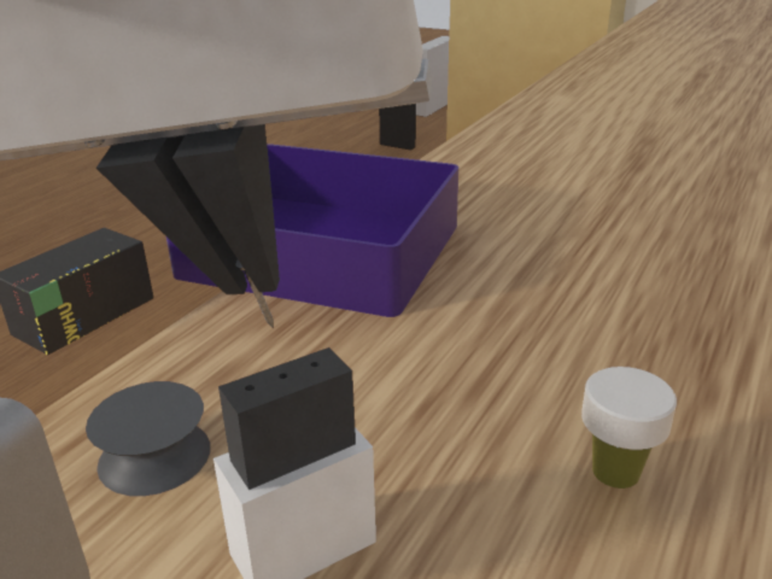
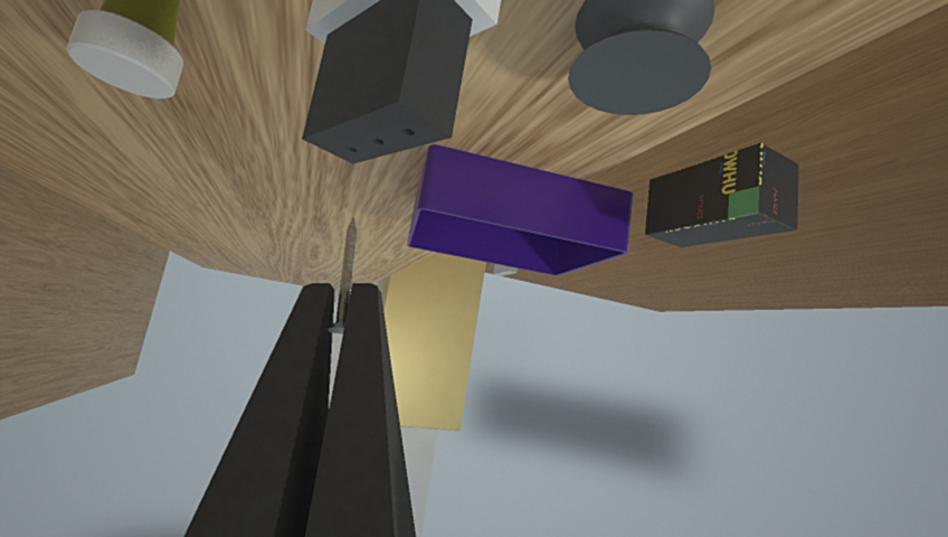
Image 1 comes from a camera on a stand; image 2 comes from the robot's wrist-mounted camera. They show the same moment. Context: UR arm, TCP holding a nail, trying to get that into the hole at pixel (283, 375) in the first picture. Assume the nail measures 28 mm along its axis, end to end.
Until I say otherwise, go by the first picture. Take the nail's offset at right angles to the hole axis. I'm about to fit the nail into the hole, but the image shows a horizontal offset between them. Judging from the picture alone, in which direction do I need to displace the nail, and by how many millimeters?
Right, 1 mm.
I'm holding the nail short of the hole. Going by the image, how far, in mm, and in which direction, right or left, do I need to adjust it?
1 mm, right
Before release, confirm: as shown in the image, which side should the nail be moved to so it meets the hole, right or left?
Right
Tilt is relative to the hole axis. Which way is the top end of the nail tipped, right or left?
It's tipped left.
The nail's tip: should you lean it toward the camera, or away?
toward
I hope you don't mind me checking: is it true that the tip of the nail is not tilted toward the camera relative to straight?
Yes
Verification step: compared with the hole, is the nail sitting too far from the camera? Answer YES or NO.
NO
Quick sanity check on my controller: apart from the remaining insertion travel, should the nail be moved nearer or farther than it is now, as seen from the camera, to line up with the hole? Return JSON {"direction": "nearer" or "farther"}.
{"direction": "farther"}
